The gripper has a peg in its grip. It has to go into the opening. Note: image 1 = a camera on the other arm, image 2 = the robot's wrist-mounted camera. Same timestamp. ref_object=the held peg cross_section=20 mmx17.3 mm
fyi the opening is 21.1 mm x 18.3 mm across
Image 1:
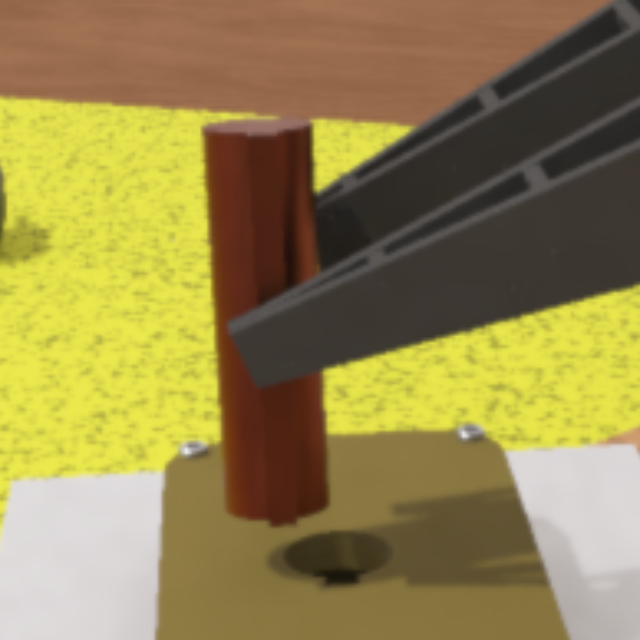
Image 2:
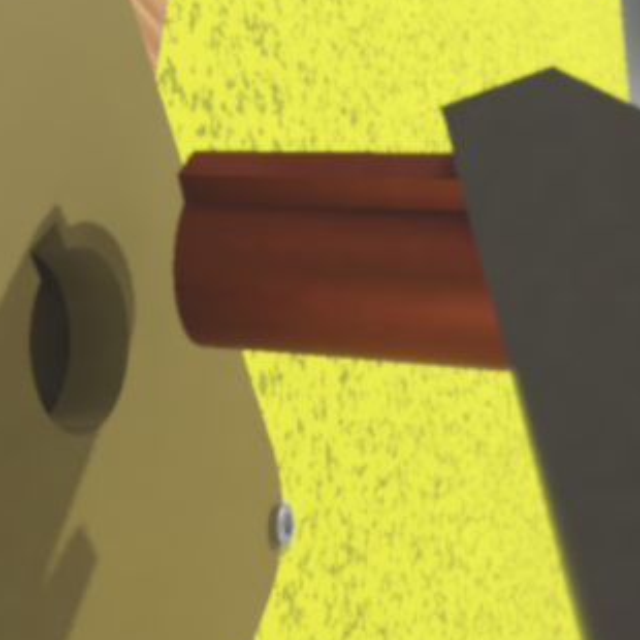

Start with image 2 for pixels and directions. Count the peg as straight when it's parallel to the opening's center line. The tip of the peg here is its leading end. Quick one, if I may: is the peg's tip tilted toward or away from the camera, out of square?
Toward

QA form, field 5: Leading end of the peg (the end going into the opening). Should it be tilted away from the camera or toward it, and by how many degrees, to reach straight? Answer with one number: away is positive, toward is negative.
3.3°

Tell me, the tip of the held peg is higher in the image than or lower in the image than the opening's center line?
Higher

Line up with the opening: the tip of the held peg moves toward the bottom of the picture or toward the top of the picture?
Down

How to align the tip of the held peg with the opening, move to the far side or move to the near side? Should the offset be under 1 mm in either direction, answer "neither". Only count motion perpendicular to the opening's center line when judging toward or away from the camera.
Near side
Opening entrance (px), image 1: (338, 553)
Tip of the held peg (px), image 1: (277, 504)
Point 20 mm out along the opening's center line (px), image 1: (333, 442)
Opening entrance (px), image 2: (82, 339)
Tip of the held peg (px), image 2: (208, 259)
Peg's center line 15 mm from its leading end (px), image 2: (355, 266)
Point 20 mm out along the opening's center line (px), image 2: (272, 336)
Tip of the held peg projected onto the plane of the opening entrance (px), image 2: (115, 264)
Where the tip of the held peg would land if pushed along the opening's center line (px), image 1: (280, 563)
